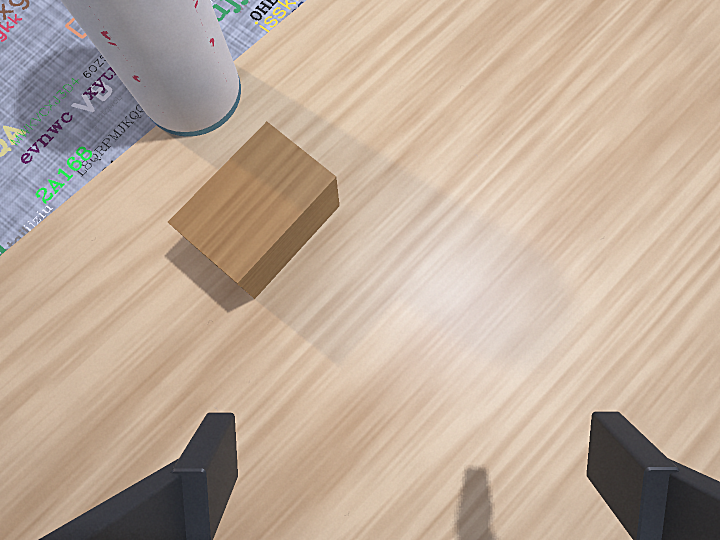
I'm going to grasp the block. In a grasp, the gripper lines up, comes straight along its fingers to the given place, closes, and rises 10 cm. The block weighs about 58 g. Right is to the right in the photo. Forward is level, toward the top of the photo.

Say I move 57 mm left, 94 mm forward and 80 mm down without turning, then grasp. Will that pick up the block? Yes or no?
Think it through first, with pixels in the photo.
Open fingertips: [167, 225] and [378, 224]
Their height above the table: 12 mm
Way in: clear.
The fingers overlap it by 32 mm from their tips.
Width at the pads: 64 mm
Once gripped, the pads press on it about 10° from head-on.
Weight: about 58 g
Center of mass: [260, 213]
The pads can hold that.
Answer: Yes

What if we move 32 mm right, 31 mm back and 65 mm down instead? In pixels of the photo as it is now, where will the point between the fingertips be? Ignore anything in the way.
[478, 512]
